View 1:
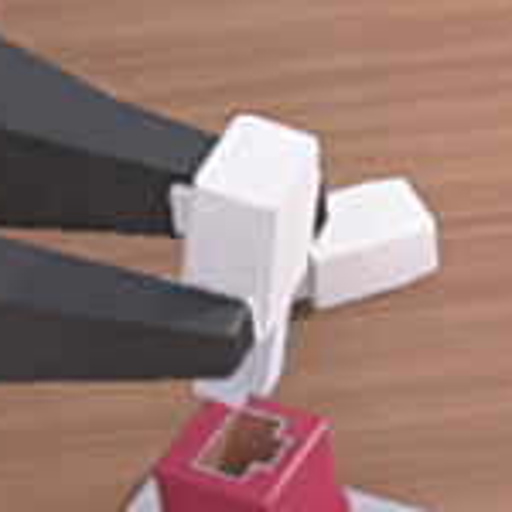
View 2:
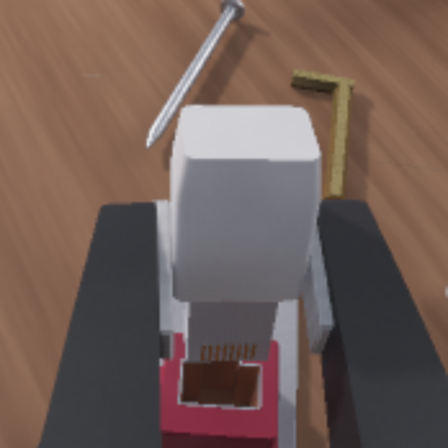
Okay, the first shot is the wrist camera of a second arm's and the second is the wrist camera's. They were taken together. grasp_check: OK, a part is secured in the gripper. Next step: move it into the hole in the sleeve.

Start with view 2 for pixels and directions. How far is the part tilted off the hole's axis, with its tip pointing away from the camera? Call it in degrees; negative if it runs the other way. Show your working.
If it were straight, the part would be seen about 27° from end-on
It's seen about 40° from end-on
Its upper end leans 40 - 27 = 13° away from the camera, so its tip points toward the camera
=> -13
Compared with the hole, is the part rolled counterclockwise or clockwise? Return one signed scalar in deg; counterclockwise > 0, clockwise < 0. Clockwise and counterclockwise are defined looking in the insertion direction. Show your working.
Across its tip, its midline runs from (184, 345) to (264, 343)
Matched to the hole, that would run from (184, 341) to (265, 347)
So it's rolled about 6° counterclockwise
=> 6
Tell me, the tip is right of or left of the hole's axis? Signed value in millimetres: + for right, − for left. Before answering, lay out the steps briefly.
Tip at (225, 344), hole at (220, 384)
Gap along the axis ≈ 12.8 mm
Pushed straight in, it lands at (219, 380)
Its miss has a component of 1.6 px left
Scale that way ≈ 6.3 px/mm
Offset = 1.6 / 6.3 = 0.3 mm
=> -0.3
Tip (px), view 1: (234, 372)
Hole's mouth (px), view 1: (240, 443)
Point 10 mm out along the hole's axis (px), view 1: (231, 388)
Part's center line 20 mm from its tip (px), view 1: (246, 263)
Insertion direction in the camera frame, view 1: [0.04, 0.76, 0.65]
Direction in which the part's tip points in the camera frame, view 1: [-0.16, 0.69, 0.70]
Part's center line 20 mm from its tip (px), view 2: (236, 243)
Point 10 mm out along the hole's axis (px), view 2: (224, 357)
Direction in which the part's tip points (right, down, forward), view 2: [-0.02, 0.73, 0.68]
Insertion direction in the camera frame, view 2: [0.00, 0.57, 0.82]
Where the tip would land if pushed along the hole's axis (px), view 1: (245, 443)
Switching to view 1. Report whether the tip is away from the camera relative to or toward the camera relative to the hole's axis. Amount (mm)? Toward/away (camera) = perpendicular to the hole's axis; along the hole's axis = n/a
0.2 mm toward
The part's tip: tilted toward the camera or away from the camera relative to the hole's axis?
Away
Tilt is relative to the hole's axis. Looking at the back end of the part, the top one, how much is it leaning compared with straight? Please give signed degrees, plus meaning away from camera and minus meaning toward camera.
-7°
